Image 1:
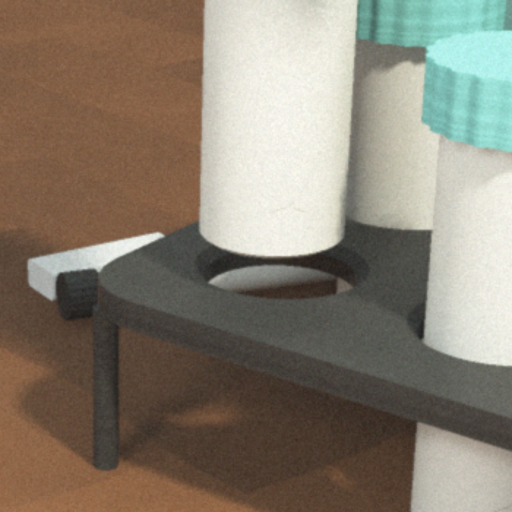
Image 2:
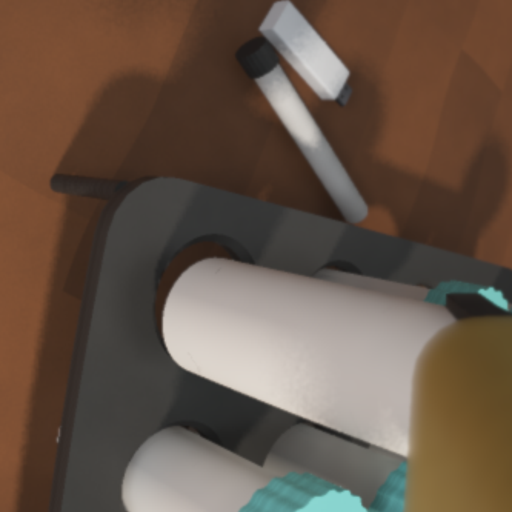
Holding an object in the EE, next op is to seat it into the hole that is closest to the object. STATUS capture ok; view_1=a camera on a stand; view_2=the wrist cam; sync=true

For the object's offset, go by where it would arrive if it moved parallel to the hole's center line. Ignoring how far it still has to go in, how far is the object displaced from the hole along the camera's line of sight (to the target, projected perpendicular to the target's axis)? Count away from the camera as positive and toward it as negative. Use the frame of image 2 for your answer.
-7 mm
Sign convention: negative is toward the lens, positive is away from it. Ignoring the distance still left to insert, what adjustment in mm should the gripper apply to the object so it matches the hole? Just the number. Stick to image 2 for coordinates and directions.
7
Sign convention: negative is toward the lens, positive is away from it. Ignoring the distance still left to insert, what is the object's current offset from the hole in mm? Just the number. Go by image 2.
-7
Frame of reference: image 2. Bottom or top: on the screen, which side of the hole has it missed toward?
bottom
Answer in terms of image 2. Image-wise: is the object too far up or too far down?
Too far down
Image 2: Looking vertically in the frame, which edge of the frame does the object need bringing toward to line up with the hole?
The top edge
